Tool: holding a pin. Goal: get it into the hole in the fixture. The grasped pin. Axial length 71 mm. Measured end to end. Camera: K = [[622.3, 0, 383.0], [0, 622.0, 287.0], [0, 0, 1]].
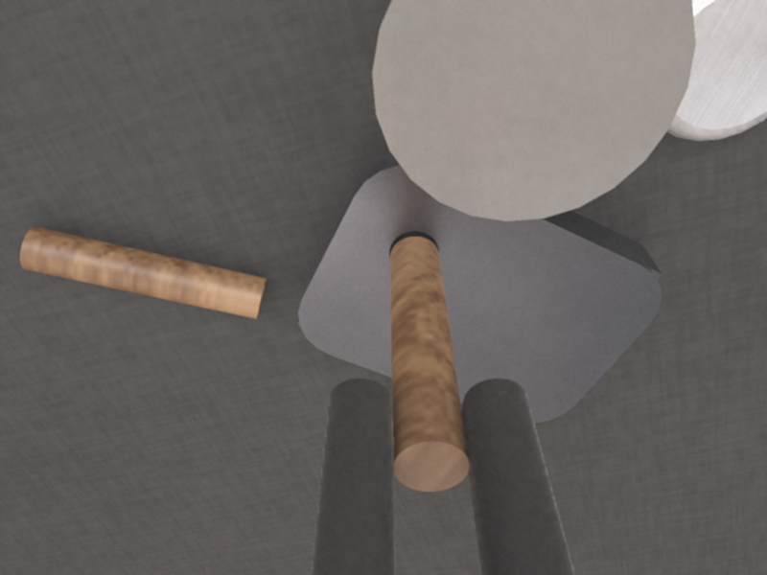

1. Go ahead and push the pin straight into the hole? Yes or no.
Yes. It's lined up and straight, so push it straight in.

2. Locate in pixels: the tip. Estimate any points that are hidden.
(414, 258)

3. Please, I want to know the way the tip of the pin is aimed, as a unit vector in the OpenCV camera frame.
[0.00, -0.56, 0.83]

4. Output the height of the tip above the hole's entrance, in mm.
3

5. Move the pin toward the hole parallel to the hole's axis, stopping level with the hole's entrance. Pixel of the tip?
(414, 253)

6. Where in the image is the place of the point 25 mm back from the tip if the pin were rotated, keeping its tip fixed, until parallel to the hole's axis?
(419, 312)

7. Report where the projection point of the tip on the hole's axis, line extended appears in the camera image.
(414, 258)
